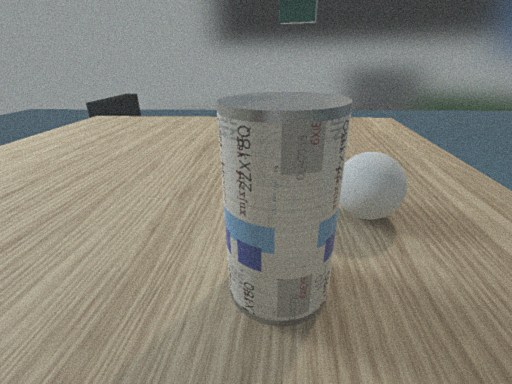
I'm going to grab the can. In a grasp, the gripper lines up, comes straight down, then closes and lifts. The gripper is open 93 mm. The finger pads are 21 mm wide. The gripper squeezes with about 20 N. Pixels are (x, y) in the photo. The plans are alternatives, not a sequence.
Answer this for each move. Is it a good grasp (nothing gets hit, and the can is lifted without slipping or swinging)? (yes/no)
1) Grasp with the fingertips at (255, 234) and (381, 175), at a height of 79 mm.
no
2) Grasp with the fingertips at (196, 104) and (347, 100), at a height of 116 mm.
no
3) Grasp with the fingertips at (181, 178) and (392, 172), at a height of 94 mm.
no
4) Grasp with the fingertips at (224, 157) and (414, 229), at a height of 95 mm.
no
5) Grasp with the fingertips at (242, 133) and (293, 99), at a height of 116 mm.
yes
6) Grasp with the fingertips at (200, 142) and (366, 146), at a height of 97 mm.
yes
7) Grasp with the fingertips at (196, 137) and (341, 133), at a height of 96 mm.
no
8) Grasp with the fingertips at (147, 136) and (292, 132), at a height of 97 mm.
no
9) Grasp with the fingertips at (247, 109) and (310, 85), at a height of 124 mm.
no
